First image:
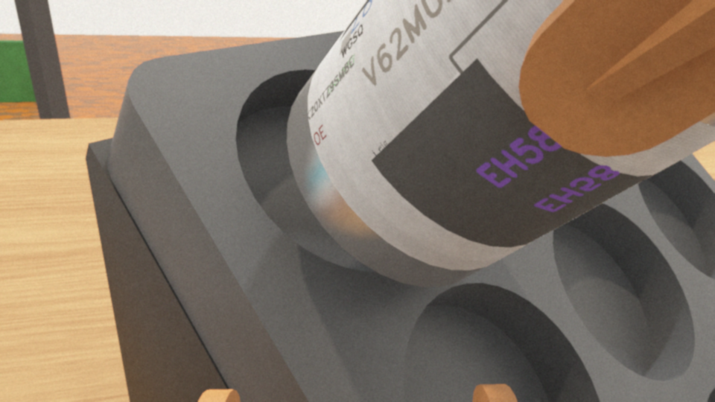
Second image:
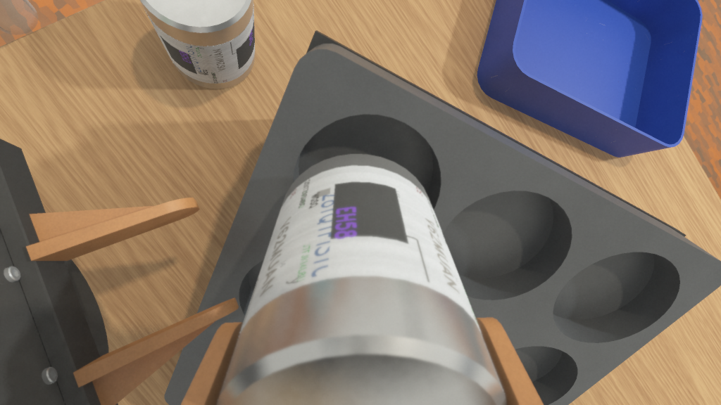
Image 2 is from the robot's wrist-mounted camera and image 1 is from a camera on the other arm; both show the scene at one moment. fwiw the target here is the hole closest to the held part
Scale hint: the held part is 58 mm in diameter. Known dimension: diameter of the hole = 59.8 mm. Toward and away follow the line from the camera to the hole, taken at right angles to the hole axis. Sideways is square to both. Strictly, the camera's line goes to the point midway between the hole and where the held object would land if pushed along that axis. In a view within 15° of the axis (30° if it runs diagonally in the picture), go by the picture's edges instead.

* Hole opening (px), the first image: (350, 162)
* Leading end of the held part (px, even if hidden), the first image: (395, 173)
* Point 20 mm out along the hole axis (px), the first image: (392, 114)
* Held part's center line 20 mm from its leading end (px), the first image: (449, 126)
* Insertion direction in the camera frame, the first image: [-0.48, 0.49, 0.73]
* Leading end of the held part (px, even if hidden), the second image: (356, 220)
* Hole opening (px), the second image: (367, 188)
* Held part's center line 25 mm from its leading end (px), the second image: (357, 262)
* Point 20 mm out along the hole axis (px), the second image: (368, 212)
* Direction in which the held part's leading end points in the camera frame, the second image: [-0.02, -0.51, 0.86]
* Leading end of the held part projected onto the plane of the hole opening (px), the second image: (356, 208)
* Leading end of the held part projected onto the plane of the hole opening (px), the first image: (373, 195)

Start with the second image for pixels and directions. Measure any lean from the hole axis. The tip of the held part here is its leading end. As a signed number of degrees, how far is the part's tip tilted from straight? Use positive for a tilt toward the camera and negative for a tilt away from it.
+2.7°

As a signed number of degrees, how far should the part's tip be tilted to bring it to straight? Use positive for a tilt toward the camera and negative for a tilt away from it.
-2.7°

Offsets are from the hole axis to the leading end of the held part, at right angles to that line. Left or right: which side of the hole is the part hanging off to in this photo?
left

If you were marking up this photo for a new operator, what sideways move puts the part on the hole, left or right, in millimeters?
Right, 5 mm

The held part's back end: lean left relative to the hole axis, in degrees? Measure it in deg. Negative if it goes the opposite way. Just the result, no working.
-0.4

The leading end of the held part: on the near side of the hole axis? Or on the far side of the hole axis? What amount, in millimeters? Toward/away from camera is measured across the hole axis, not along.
9 mm to the far side

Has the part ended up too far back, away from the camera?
Yes

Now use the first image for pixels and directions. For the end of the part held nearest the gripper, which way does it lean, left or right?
right

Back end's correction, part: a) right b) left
b
